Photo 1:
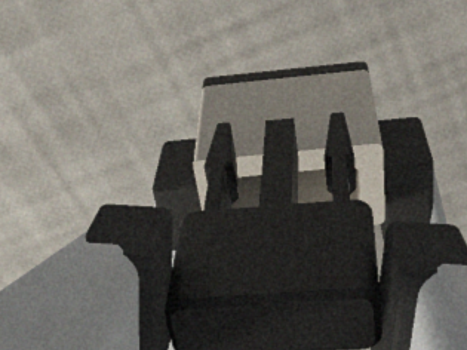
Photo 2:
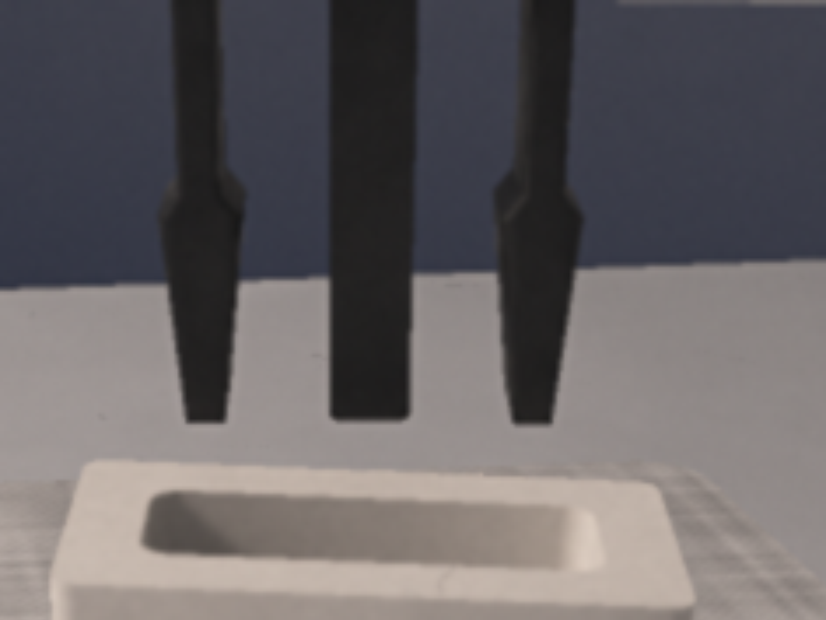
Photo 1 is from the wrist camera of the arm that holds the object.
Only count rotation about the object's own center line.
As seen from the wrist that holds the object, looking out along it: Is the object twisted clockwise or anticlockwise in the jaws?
anticlockwise
